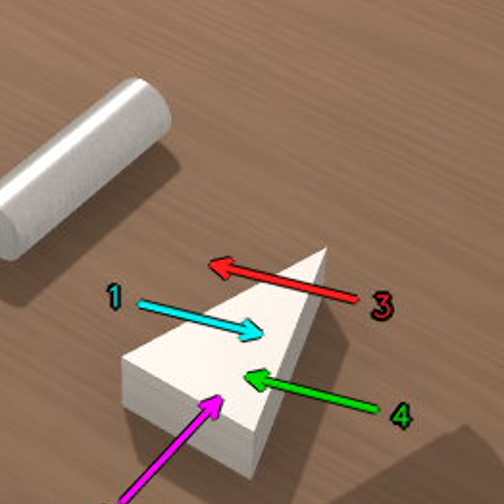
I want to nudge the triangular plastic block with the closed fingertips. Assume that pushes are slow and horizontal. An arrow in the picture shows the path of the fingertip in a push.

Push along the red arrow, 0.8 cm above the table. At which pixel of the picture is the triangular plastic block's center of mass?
(234, 366)

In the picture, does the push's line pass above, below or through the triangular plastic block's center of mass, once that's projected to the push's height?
Above it

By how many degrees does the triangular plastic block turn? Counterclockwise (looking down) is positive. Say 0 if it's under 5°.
44
